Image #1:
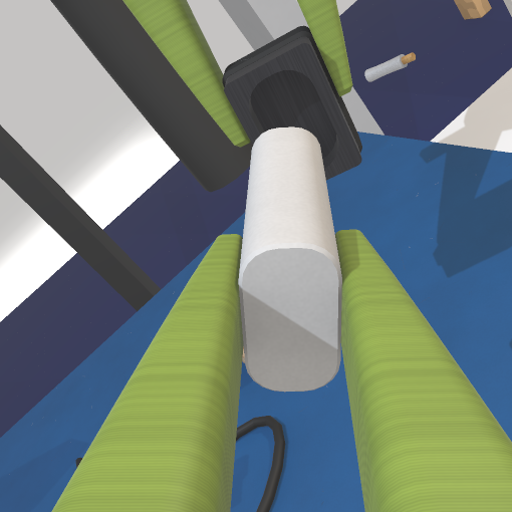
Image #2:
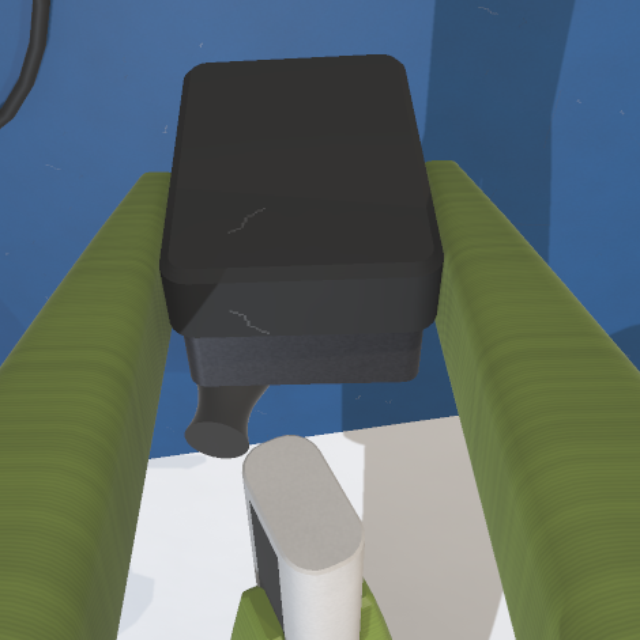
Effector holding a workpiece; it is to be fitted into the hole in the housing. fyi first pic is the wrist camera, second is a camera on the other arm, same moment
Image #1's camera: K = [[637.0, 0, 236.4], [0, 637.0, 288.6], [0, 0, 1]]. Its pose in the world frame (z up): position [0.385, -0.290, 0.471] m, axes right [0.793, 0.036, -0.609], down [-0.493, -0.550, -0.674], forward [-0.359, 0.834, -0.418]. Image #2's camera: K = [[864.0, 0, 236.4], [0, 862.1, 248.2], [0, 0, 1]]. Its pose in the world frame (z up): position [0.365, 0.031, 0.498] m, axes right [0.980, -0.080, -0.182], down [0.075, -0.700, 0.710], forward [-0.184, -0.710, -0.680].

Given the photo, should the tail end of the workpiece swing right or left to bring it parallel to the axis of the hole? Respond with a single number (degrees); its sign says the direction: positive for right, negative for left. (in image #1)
0
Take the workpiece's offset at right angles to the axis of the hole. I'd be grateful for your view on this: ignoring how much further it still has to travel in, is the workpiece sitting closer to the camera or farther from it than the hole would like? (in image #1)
closer
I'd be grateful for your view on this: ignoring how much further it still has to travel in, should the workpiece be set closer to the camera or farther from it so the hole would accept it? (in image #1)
farther
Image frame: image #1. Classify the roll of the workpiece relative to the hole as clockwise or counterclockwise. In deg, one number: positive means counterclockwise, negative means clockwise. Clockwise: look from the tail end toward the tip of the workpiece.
-24
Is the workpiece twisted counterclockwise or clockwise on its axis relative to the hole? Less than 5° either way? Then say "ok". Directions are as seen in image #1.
clockwise
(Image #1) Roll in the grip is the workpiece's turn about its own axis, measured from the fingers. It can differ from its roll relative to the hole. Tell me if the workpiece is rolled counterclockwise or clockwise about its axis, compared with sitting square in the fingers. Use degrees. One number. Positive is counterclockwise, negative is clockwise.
0
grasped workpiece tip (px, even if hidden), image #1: [287, 187]
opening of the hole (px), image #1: [294, 125]
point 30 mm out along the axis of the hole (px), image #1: [296, 155]
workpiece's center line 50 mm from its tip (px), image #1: [290, 286]
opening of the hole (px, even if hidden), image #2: [300, 266]
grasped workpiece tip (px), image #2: [301, 498]
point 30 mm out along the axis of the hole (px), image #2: [303, 380]
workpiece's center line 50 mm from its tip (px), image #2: [305, 603]
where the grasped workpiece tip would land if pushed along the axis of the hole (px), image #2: [291, 288]
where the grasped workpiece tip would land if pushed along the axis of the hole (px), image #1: [284, 115]
